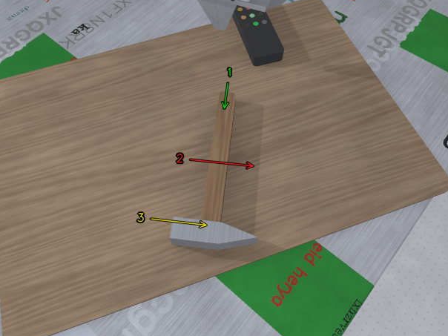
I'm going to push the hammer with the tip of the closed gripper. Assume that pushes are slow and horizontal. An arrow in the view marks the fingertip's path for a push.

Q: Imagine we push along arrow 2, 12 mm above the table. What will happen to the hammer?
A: It slides, and turns clockwise by about 35° (seen from above).

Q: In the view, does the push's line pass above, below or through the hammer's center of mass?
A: Above it
